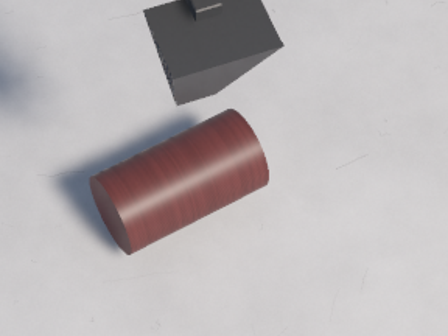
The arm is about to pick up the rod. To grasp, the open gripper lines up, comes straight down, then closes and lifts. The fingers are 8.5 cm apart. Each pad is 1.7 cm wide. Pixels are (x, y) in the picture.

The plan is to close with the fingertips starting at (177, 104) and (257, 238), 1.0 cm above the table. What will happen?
It's held firmly, and lifts cleanly.
